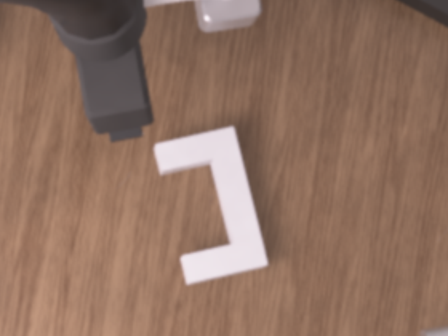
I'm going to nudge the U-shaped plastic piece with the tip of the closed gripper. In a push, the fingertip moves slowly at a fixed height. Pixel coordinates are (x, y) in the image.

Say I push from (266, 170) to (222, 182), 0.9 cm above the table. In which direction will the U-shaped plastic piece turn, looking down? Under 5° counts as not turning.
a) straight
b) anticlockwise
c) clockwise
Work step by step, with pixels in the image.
In the image, it goes mostly left.
The center of mass is at (219, 204).
The push's line passes above the center of mass.
Pushing left, above the center of mass, turns it counterclockwise.
Answer: b
